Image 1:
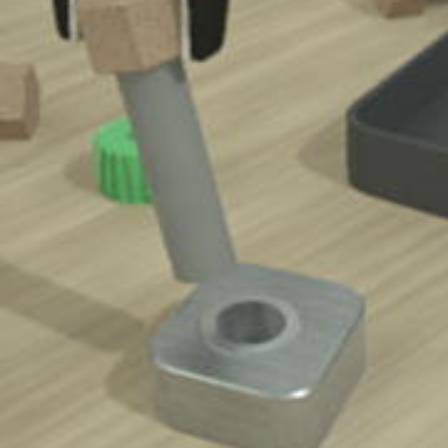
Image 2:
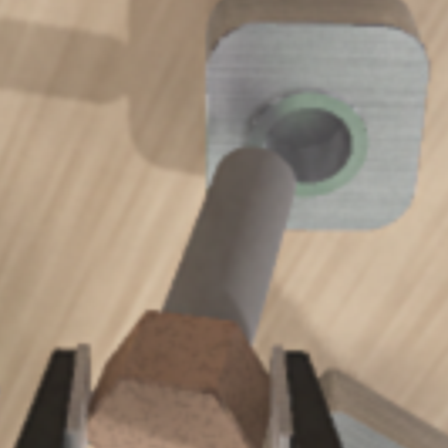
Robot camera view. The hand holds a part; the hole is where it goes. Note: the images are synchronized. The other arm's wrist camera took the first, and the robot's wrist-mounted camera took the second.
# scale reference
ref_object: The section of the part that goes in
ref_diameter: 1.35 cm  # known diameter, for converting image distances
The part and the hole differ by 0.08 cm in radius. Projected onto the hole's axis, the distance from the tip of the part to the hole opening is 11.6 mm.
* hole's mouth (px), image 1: (250,322)
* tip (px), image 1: (204,266)
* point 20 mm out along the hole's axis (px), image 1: (245,240)
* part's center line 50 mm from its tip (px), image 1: (142,44)
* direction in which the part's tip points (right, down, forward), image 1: [0.24, 0.92, 0.30]
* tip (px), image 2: (255,182)
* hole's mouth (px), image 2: (308,146)
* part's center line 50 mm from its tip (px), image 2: (188,381)
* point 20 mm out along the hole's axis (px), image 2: (318,209)
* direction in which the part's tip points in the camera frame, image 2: [0.25, -0.57, 0.78]
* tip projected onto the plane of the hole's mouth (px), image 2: (252,146)
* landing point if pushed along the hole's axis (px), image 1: (207,313)
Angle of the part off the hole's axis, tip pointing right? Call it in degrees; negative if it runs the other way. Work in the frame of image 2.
11.8
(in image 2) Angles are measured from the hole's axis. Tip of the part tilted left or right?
Right
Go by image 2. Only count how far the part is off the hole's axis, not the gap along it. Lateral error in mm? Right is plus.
-10 mm
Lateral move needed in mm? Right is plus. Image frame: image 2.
10 mm
